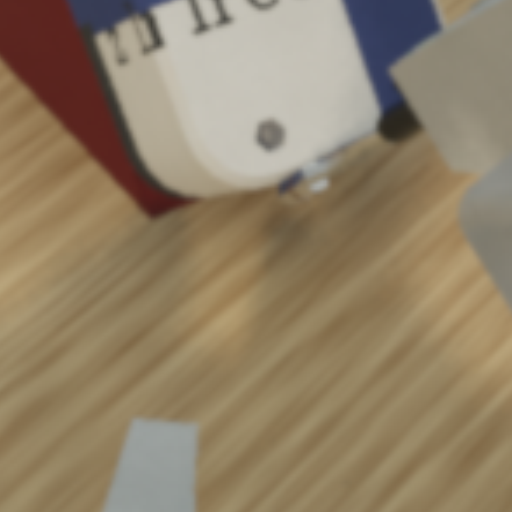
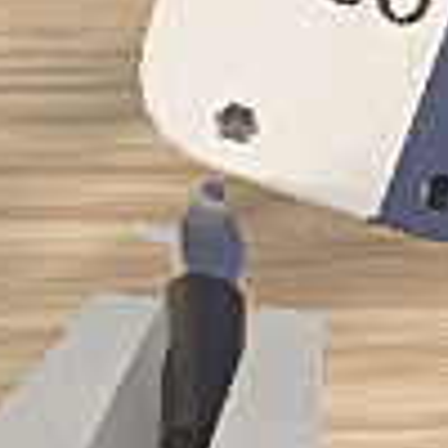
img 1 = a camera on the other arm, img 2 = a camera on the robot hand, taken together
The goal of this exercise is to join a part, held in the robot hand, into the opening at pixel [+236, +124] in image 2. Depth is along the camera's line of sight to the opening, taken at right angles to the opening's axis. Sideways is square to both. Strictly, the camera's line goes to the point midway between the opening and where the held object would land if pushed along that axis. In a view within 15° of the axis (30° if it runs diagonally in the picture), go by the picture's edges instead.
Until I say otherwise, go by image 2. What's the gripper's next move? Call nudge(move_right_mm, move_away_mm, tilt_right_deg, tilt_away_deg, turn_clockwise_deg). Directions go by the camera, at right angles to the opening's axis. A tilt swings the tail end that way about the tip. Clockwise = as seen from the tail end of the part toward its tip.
nudge(-0.1, -9.9, -6, 11, 0)
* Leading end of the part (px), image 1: x=289, y=192
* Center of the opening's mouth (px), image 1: x=271, y=135
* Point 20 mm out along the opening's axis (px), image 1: x=322, y=122
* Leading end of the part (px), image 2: x=209, y=191
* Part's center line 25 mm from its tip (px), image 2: x=207, y=260
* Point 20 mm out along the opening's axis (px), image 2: x=207, y=194
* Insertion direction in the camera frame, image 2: [0.08, -0.50, 0.86]
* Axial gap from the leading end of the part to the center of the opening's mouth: 1 mm
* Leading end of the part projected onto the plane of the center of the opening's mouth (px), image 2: x=210, y=189
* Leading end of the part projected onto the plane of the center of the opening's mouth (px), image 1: x=287, y=193
